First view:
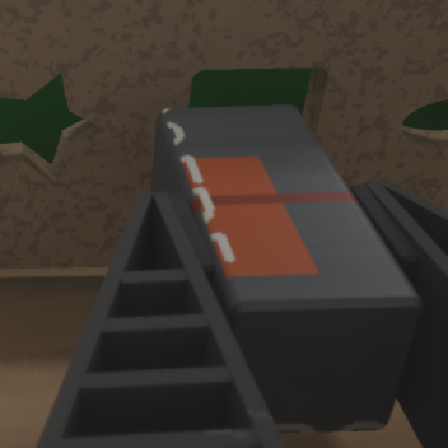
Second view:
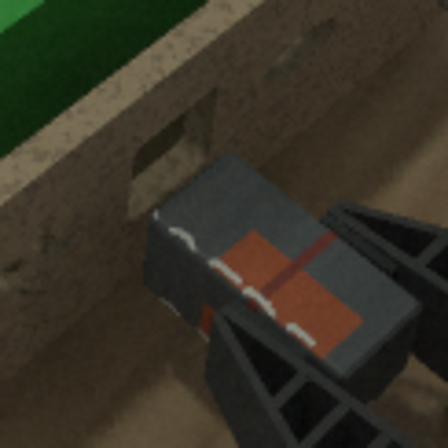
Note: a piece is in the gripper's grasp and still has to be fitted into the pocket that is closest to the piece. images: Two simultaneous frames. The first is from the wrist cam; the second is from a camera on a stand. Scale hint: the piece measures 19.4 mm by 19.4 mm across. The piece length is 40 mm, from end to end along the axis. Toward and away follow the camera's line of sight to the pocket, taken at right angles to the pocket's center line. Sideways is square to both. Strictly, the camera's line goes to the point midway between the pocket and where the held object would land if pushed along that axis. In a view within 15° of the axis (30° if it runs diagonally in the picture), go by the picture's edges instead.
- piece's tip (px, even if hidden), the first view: (219, 163)
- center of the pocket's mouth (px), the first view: (251, 127)
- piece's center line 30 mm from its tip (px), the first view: (286, 309)
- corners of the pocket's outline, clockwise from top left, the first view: (193, 69), (330, 67), (305, 181), (178, 183)
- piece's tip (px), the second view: (184, 215)
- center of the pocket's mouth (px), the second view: (172, 156)
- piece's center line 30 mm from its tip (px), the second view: (327, 335)
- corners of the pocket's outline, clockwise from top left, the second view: (134, 151), (219, 84), (207, 160), (126, 226)
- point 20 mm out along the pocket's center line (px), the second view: (265, 228)
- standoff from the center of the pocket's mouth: 0.94 cm
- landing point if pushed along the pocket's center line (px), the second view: (141, 181)
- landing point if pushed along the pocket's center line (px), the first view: (203, 129)
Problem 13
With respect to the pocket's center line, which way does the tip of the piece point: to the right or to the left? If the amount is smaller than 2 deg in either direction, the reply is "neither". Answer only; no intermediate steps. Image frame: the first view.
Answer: neither
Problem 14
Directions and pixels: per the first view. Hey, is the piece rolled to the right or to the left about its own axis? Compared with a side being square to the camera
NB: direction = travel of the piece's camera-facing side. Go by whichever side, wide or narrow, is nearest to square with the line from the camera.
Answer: right
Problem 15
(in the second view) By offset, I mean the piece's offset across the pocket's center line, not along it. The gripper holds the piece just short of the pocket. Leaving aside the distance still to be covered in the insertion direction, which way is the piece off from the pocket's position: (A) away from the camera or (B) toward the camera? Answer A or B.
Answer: B
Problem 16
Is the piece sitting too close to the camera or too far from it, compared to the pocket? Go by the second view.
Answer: Too close
